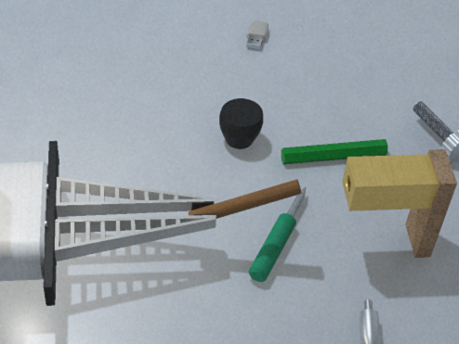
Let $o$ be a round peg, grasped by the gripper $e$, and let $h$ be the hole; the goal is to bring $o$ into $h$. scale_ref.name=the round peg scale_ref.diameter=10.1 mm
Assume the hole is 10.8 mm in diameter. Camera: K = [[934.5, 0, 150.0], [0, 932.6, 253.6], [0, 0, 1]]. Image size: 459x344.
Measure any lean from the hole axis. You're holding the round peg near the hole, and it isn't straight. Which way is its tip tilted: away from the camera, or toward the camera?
toward

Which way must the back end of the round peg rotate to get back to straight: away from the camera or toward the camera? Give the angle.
Toward the camera, 16°

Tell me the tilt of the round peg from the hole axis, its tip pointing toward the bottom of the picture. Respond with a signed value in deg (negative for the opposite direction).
-15

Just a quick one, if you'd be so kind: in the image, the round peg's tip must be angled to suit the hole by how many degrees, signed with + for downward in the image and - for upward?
+15°

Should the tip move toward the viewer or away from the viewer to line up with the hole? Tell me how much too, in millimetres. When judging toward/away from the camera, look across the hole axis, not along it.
Unclear from this view: somewhere between 13 mm toward and 1 mm toward. A closer look or another angle would help.

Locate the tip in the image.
[299, 186]

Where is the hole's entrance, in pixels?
[348, 184]

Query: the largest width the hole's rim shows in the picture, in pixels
16 px

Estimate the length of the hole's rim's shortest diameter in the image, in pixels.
4 px

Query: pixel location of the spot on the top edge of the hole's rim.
[348, 175]

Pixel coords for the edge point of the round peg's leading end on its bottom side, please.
[301, 193]

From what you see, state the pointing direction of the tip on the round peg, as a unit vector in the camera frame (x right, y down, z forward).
[0.93, -0.27, -0.26]

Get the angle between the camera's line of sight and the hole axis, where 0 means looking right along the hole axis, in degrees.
76°

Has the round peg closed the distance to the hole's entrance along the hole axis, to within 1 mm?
no

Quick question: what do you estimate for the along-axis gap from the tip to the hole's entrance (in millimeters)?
32 mm

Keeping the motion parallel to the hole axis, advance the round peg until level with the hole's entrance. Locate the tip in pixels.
[347, 184]
